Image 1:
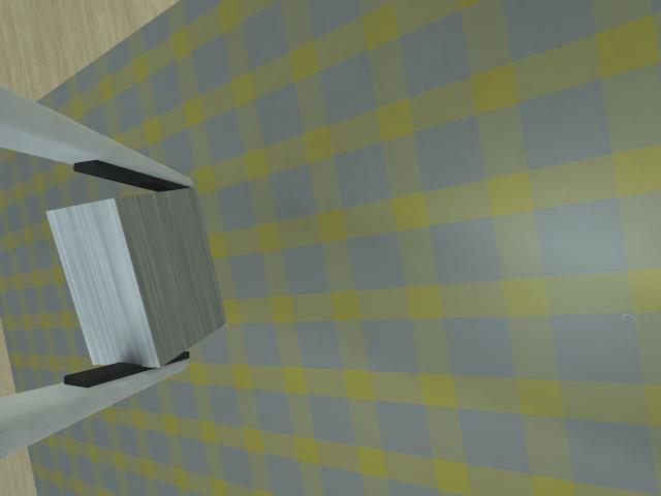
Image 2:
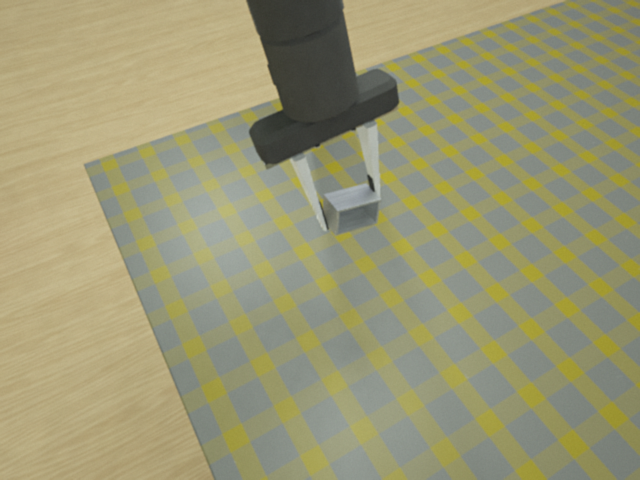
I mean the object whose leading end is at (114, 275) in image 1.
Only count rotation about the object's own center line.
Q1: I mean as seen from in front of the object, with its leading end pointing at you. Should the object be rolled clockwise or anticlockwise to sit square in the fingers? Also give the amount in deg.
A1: Anticlockwise, 17°
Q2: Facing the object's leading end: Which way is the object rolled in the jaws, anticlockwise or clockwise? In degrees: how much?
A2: Clockwise, 17°
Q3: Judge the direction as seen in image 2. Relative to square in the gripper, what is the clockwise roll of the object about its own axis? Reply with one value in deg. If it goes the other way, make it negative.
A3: 17
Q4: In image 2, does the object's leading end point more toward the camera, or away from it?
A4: Toward
